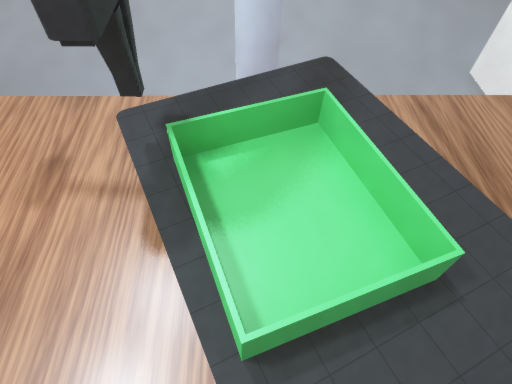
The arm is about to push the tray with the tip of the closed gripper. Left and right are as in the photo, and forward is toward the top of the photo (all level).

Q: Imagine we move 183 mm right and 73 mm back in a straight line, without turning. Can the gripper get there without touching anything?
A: Yes.
